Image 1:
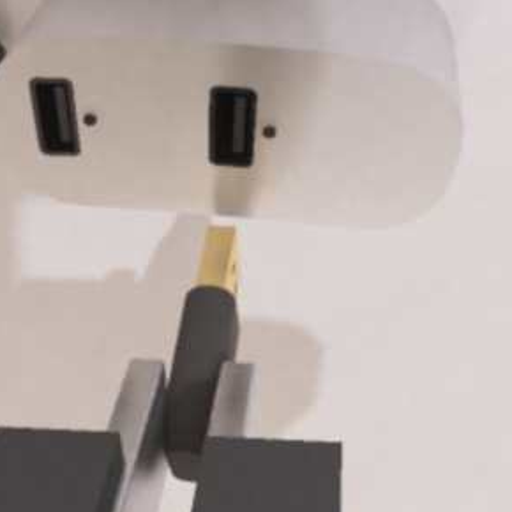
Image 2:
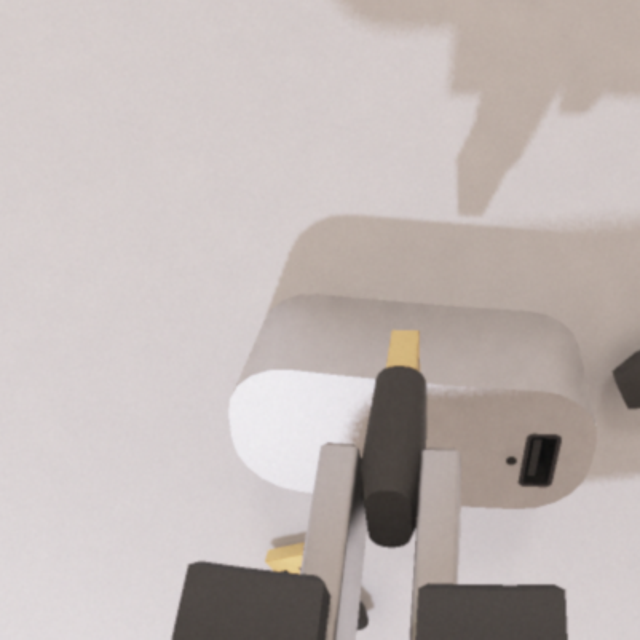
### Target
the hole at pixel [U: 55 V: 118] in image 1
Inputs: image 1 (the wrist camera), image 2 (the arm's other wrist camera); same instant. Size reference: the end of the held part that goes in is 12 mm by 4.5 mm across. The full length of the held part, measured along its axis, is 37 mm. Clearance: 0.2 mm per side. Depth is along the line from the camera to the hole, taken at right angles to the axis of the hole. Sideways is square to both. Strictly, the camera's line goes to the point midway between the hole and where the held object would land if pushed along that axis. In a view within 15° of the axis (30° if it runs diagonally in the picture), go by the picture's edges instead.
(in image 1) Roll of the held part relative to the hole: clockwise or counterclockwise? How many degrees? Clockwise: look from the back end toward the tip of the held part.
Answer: counterclockwise, 4°
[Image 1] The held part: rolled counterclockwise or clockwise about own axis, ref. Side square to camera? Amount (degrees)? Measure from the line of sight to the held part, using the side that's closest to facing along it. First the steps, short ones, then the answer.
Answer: Across its tip, its midline runs from [211, 249] to [239, 250]
Square to the camera, that would run from [211, 247] to [239, 252]
So it's rolled about 11° counterclockwise
Answer: counterclockwise, 11°
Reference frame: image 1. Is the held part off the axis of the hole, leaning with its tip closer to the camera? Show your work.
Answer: If it were straight, the held part would be seen about 46° from end-on
It's seen about 51° from end-on
Its back end leans 51 - 46 = 5° farther from the camera, so its tip points closer to the camera
Answer: yes
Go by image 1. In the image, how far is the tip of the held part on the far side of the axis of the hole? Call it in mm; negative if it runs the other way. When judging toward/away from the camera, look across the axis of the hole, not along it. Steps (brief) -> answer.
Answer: Image 1: tip at [225, 249], hole at [55, 118]
Image 2: tip at [406, 361], hole at [539, 461]
Let g be the gap along the axis, d the offset away from image 1's camera, and s the offset to the right in image 1
s ≈ 30.7 mm
In image 1 it looks 7.3 mm out along the axis: 0.65 g + 0.75 d - 0.15 s = 7.3
In image 2 it looks -18.4 mm out along the axis: 0.71 g - 0.62 d - 0.34 s = -18.4
Solving: g = 1.5 mm, d = 14.6 mm
Answer: 14.6
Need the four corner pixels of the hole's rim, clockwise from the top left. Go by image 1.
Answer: [33, 82], [67, 82], [75, 152], [44, 151]
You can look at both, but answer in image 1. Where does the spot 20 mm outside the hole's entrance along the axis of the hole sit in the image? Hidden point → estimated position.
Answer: [10, 213]
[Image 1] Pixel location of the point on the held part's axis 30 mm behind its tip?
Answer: [195, 418]
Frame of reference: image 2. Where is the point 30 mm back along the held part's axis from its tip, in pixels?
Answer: [393, 481]
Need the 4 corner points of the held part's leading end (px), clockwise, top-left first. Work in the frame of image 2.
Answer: [391, 329], [419, 329], [420, 391], [393, 390]
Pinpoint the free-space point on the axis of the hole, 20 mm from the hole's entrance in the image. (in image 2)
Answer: [548, 544]
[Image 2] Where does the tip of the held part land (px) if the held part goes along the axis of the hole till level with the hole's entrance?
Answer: [407, 355]
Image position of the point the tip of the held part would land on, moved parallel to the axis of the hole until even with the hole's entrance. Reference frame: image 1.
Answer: [226, 242]
